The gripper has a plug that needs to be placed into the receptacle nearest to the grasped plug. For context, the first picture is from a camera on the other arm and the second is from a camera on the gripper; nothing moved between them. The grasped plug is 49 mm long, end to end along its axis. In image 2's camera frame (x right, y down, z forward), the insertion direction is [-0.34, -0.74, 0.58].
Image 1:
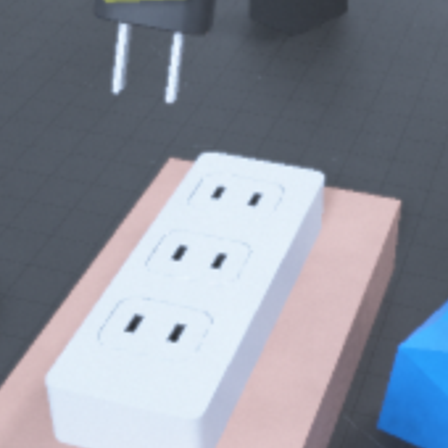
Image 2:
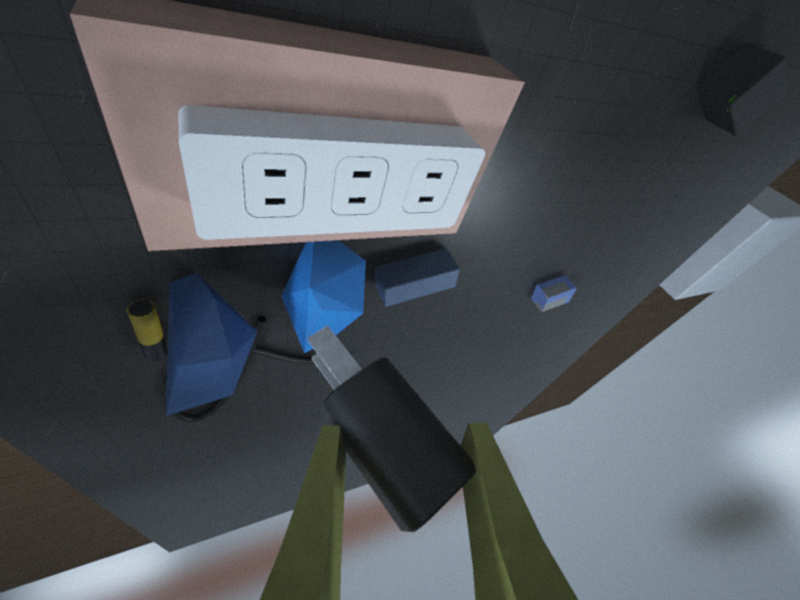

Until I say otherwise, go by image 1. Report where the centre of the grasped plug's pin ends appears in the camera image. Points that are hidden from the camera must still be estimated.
(144,96)
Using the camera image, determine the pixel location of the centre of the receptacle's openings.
(155,328)
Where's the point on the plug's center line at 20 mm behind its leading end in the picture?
(155,10)
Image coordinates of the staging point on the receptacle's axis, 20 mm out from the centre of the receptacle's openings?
(151,271)
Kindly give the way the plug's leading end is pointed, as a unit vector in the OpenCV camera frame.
[-0.16, 0.92, 0.34]
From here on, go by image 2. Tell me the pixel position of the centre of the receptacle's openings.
(275,187)
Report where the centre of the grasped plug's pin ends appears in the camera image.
(319,342)
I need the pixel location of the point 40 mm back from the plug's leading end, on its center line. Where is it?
(412,466)
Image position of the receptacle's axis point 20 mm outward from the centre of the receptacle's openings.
(284,219)
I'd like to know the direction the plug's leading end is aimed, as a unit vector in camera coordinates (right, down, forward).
[-0.63, -0.69, 0.37]
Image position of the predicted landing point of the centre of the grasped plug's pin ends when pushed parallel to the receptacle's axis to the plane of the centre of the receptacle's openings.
(276,191)
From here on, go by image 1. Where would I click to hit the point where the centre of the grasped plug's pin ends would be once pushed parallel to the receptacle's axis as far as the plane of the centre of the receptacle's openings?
(161,328)
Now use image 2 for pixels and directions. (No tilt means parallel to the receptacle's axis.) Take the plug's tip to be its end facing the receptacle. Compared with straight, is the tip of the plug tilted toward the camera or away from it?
The tip is tilted 8° toward the camera.
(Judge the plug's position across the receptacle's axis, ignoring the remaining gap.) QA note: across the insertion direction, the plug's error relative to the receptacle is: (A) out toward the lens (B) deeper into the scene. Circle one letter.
B
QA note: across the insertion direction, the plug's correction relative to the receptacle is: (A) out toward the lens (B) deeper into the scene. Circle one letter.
A
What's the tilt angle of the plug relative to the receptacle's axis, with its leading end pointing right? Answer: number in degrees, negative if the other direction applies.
-19
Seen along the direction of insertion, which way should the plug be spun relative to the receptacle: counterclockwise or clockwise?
It should be spun clockwise.
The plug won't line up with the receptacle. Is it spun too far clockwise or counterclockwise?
It's spun 12° too far counterclockwise.
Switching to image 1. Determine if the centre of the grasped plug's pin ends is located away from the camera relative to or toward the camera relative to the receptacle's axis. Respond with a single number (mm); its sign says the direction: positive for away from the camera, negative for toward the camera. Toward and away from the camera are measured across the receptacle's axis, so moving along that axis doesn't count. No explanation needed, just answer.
-0.4
